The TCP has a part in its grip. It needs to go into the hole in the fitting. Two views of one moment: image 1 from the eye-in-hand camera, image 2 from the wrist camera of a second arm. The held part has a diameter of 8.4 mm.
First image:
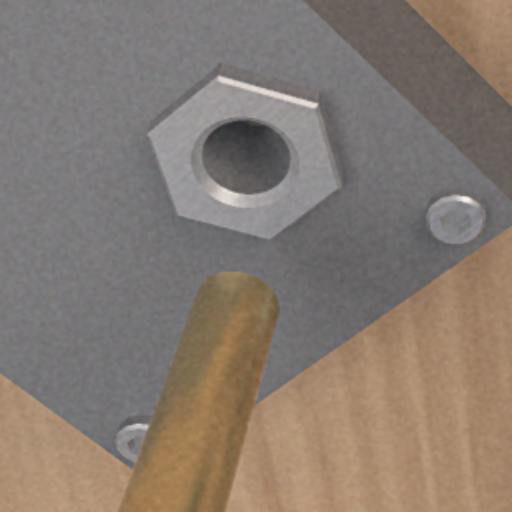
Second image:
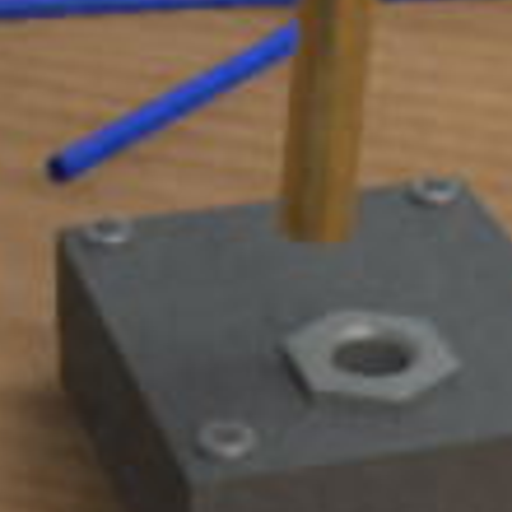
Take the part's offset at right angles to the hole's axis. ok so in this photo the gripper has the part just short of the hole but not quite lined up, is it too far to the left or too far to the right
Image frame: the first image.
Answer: too far to the right
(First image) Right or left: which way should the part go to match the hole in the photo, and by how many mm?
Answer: Left, 1.8 mm
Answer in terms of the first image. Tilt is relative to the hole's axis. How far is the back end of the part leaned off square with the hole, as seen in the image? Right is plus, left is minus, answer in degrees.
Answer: -5°
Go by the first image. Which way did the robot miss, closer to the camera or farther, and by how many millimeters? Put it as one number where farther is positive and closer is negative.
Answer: +7.3 mm
